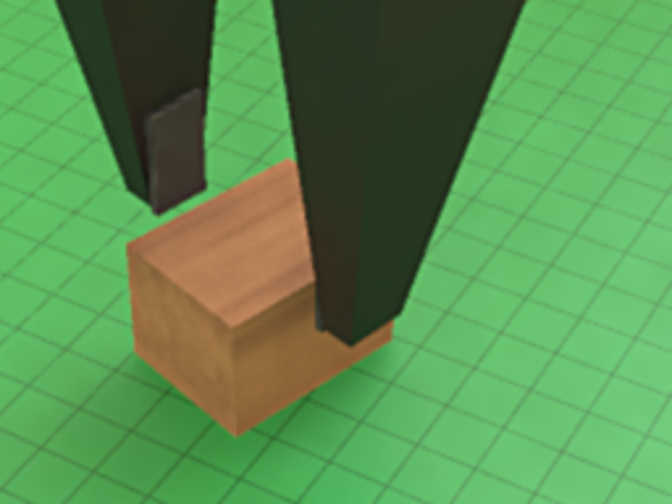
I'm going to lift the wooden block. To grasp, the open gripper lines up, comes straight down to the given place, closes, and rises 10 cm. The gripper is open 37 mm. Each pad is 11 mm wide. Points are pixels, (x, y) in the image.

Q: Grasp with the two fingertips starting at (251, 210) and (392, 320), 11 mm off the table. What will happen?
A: It's held firmly, and lifts cleanly.
